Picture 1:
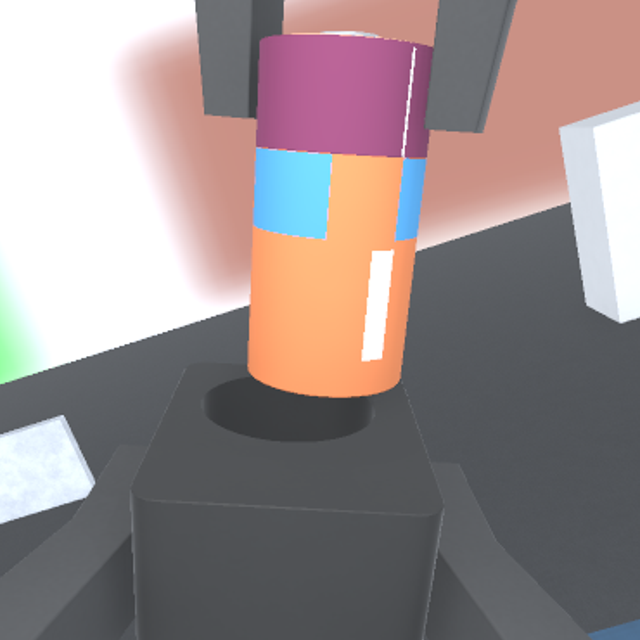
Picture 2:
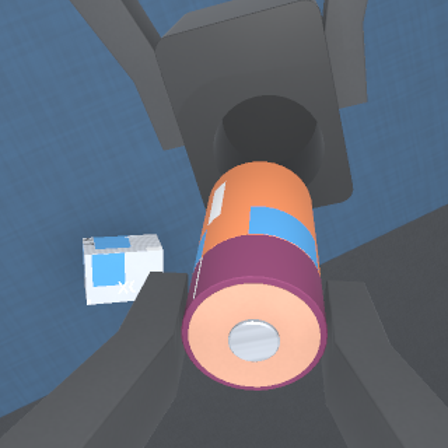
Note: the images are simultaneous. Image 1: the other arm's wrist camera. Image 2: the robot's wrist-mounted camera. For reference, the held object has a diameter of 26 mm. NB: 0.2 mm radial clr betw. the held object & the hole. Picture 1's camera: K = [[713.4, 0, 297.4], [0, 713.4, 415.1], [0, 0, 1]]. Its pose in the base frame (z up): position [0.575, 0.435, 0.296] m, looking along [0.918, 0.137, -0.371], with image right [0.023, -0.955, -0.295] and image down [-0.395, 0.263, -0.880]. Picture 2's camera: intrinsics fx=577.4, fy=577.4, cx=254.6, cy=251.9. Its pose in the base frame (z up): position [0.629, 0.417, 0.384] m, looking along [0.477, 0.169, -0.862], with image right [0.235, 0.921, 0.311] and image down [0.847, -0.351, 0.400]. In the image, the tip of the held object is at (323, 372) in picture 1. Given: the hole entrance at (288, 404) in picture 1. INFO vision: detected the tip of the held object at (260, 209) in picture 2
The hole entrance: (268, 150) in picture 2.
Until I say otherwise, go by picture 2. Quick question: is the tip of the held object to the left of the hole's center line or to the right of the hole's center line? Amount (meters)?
0.0015 m left

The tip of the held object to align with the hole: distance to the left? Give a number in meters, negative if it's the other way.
-0.0015

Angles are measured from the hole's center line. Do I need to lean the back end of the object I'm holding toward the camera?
Yes.

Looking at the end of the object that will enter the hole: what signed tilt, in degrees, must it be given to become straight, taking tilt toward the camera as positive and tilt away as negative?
-2°

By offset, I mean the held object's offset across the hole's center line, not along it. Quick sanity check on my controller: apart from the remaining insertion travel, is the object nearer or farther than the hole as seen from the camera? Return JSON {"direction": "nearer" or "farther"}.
{"direction": "farther"}

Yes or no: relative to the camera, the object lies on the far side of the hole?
Yes
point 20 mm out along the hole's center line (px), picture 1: (295, 274)
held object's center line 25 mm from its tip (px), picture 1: (335, 222)
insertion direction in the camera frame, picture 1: [-0.06, 0.92, 0.40]
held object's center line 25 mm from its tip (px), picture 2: (257, 262)
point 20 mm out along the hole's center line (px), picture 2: (267, 183)
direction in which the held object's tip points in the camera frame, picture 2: [0.03, -0.52, 0.85]
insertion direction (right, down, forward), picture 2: [0.03, -0.50, 0.87]
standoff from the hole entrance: 0.0005 m
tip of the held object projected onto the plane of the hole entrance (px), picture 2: (260, 208)
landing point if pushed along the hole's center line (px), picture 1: (323, 374)
